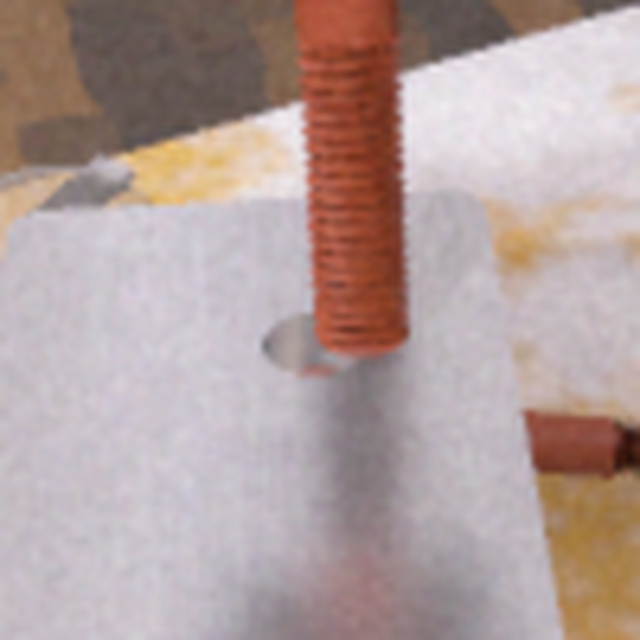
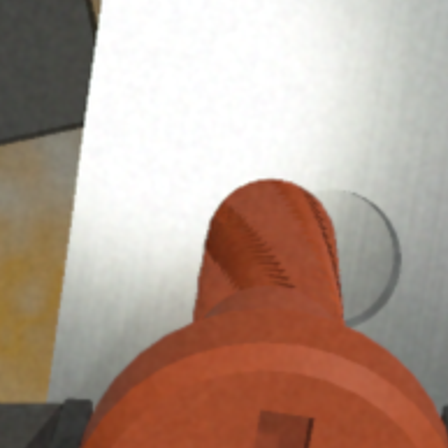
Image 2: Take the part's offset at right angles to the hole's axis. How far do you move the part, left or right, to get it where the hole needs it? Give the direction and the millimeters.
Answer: 4.7 mm right

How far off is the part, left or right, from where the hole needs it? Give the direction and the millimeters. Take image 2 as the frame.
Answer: 4.7 mm left

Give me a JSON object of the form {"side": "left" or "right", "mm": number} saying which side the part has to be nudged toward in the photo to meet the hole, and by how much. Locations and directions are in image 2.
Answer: {"side": "right", "mm": 4.7}

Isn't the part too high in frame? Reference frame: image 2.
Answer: Yes

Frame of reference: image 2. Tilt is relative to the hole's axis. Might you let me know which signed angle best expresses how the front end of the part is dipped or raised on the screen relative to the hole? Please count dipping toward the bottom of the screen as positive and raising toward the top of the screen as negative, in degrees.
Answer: -12°
